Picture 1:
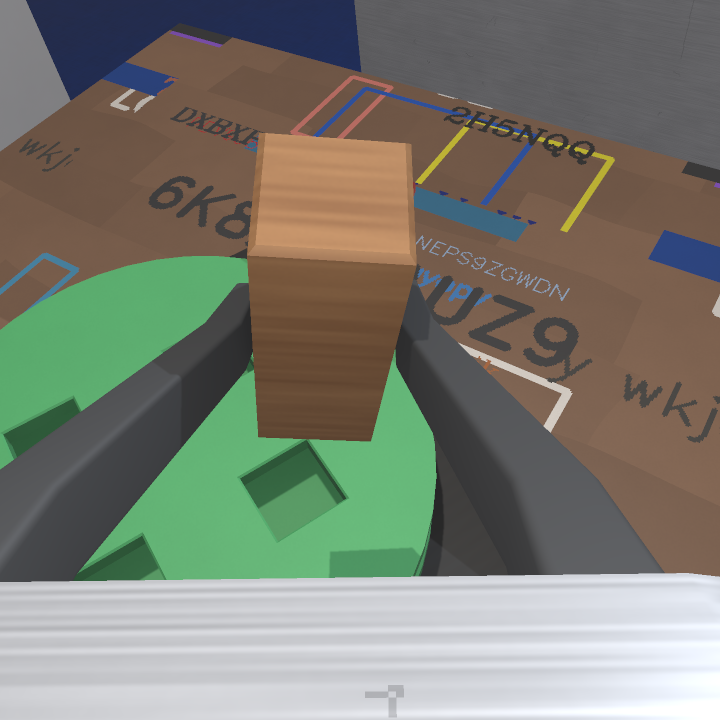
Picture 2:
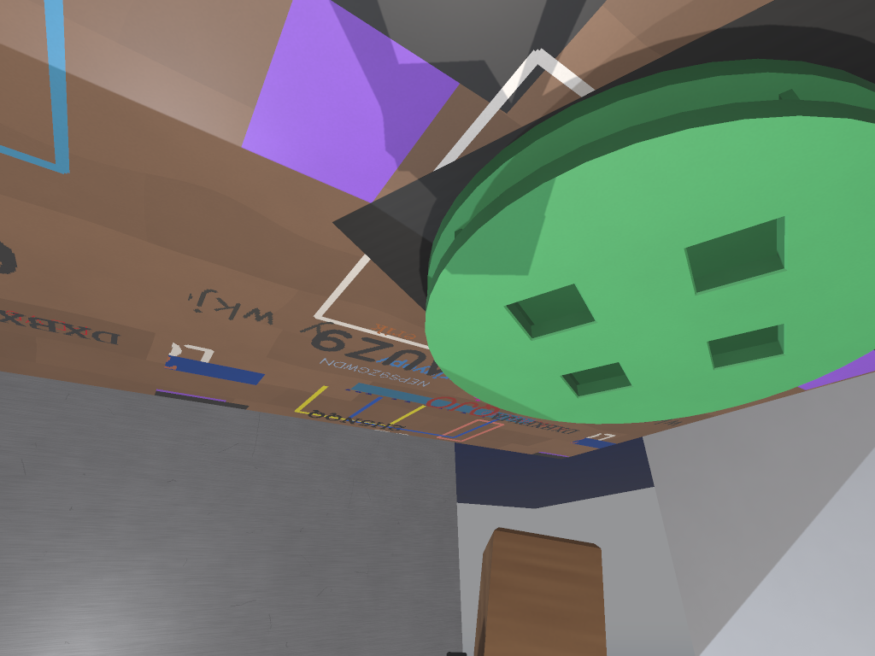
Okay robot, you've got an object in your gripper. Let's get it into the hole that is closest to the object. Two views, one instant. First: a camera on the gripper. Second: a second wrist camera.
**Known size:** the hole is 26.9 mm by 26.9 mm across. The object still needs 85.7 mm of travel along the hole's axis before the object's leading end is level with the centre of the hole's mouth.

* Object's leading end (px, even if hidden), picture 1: (316,391)
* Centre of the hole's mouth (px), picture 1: (292,487)
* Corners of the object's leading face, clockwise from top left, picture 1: (270,347), (365,352), (365,438), (264,434)
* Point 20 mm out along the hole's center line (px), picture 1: (285,462)
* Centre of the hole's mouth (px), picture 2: (551,314)
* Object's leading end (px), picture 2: (536,546)
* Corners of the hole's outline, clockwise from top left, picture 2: (505,306), (574,284), (595,322), (532,339)
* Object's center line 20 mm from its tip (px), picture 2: (534,635)
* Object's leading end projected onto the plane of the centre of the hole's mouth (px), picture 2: (516,292)
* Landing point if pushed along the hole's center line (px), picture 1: (337,522)
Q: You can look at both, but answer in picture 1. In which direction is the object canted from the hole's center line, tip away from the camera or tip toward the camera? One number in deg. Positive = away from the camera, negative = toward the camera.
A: 4.9
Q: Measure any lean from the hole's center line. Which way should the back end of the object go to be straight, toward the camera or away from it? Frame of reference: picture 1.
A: Away from the camera, by 4.9°.
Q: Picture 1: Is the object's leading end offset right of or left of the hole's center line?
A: Right
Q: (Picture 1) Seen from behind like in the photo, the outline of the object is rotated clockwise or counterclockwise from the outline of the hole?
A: clockwise
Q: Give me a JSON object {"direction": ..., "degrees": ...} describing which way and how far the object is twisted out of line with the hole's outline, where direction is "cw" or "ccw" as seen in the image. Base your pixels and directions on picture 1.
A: {"direction": "cw", "degrees": 32.9}
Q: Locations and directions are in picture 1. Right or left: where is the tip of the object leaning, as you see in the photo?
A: left
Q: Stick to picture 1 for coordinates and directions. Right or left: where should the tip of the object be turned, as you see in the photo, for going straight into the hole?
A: right
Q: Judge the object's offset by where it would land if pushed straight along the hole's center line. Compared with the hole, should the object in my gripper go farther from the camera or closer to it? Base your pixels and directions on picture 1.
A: It should go farther from the camera.
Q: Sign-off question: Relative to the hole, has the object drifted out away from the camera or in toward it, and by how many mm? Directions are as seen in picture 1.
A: In toward the camera, 16.1 mm
